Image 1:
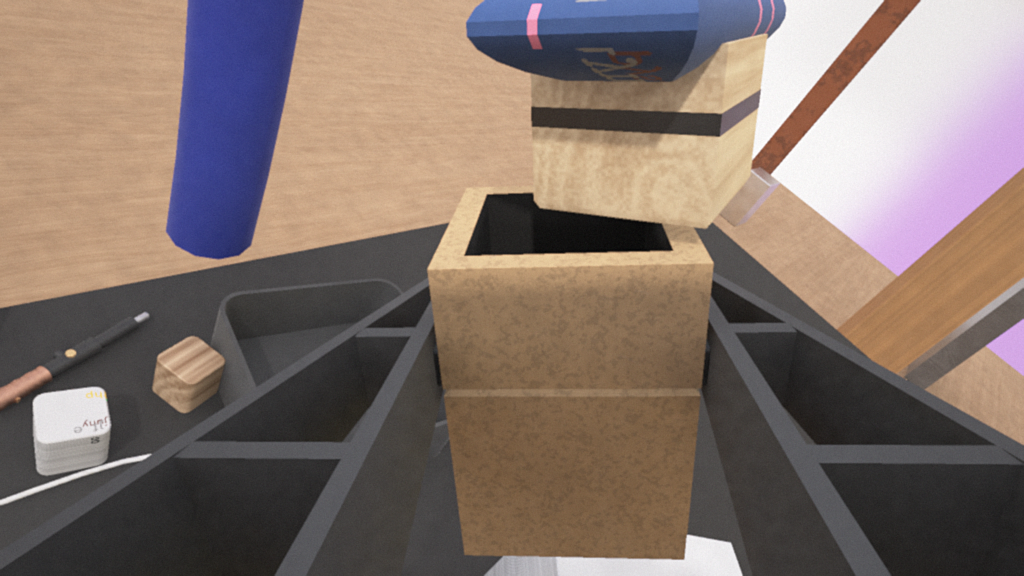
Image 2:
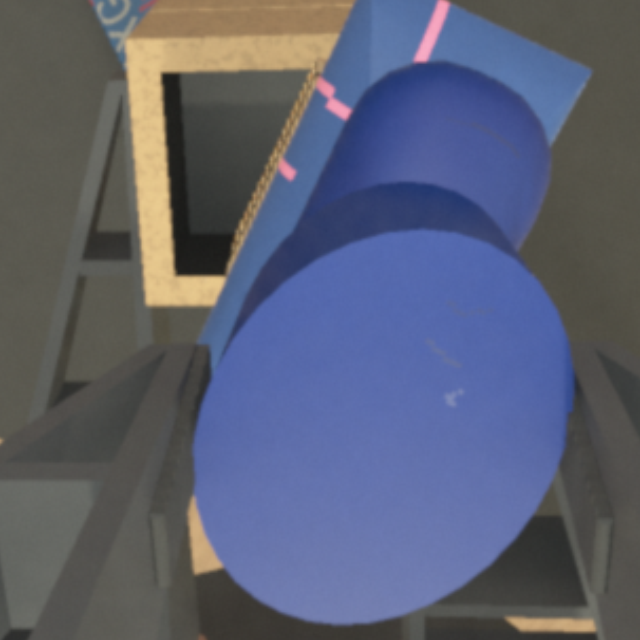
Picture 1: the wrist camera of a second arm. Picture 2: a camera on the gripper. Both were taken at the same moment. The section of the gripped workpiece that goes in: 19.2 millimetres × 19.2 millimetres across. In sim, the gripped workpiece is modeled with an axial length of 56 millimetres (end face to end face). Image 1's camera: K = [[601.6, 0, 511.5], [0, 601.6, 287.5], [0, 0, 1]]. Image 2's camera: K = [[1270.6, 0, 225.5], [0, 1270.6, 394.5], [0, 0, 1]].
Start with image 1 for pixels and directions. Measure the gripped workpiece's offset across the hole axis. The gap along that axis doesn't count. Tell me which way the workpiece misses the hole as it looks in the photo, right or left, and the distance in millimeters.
Right, 9.3 millimeters
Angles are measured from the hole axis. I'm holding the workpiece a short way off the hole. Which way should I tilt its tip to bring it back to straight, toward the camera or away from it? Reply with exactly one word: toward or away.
away
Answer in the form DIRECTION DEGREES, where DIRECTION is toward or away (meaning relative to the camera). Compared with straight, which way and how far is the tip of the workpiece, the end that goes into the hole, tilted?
toward 2
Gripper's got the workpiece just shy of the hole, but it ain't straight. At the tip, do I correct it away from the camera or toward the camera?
Away
